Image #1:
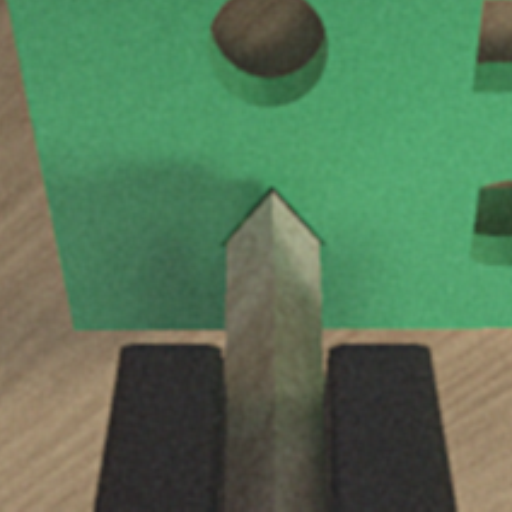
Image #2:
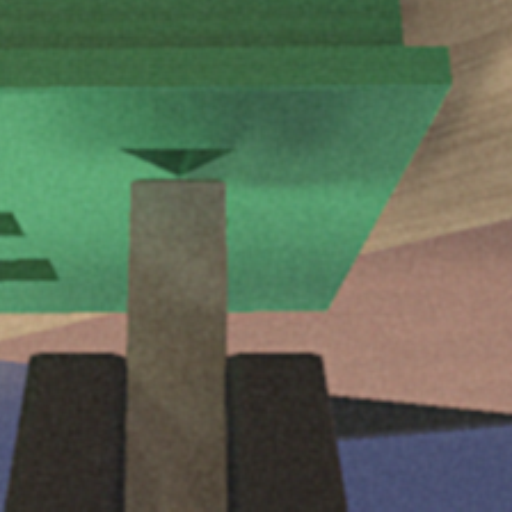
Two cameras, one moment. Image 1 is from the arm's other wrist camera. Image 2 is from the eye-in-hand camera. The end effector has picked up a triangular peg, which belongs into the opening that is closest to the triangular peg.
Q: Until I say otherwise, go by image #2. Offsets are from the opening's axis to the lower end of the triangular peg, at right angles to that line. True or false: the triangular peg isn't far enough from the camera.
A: False
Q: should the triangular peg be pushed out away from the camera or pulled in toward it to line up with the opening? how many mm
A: pulled in toward the camera, 3.1 mm
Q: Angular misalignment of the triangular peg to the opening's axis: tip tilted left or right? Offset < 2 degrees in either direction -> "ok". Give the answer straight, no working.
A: ok
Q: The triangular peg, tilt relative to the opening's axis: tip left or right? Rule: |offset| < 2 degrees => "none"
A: none
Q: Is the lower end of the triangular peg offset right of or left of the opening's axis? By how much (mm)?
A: 0.0 mm
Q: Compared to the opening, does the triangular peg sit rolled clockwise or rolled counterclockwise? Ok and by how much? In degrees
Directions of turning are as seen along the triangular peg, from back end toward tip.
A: 1 degree clockwise
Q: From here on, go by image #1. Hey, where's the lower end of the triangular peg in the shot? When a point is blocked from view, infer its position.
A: (273, 221)
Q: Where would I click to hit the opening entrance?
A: (272, 226)
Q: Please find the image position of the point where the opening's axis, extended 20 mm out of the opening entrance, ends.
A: (271, 395)
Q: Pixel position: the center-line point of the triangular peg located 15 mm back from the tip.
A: (274, 348)
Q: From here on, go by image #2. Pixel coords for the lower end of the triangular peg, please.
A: (178, 184)
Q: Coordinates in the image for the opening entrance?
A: (178, 158)
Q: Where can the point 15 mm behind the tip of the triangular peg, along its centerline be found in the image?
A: (177, 334)
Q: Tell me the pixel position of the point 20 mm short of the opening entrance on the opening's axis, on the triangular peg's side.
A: (179, 363)
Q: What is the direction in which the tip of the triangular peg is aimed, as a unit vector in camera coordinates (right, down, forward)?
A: [0.01, -0.90, 0.44]
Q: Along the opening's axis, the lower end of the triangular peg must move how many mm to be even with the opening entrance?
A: 1.8 mm
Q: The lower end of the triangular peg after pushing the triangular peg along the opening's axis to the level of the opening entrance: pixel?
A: (178, 167)
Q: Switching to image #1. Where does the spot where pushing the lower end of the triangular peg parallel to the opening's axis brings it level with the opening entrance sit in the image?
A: (273, 207)
